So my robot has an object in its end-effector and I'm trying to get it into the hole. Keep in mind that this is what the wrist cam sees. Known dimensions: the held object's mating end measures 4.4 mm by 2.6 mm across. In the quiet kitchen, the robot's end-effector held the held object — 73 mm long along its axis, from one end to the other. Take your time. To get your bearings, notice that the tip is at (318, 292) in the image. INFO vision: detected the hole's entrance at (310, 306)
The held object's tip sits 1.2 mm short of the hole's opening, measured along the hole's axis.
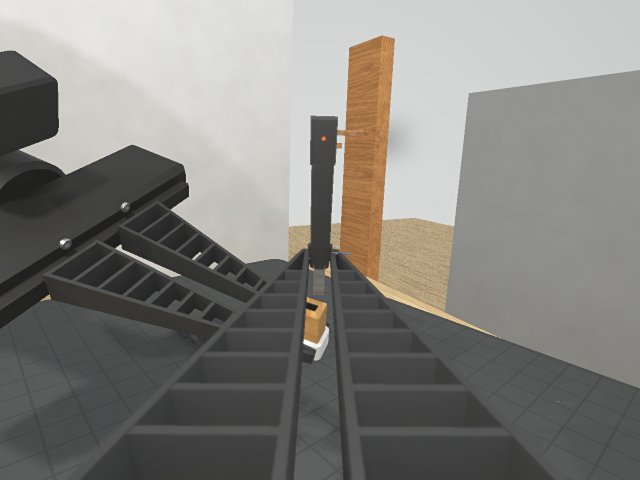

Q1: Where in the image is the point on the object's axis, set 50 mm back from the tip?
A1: (322, 185)
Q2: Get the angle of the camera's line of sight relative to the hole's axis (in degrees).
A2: 45 degrees
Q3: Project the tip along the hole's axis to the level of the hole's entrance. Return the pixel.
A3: (318, 295)
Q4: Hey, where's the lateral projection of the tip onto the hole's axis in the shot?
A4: (310, 304)
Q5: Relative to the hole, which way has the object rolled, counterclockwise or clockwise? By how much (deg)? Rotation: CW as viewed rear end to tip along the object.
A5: Unclear from this view: somewhere between 3 degrees counterclockwise and 33 degrees counterclockwise. A closer look or another angle would help.
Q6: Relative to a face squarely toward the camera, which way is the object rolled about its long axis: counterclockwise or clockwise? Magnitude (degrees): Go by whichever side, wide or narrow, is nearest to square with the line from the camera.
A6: Can't tell exactly from this view: probably between 22 degrees clockwise and 7 degrees counterclockwise. A closer look or another angle would help.
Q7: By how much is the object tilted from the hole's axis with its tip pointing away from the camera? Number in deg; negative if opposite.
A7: 1
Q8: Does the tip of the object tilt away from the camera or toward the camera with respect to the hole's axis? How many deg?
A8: away, 1 degree
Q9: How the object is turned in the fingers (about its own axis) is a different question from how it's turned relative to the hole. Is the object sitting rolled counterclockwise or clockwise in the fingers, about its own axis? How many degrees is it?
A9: Unclear from this view: probably between 16 degrees clockwise and 13 degrees counterclockwise. A closer look or another angle would help.
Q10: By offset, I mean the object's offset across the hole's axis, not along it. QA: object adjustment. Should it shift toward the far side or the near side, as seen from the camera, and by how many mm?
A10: Near side, 6.7 mm
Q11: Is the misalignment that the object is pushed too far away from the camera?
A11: Yes
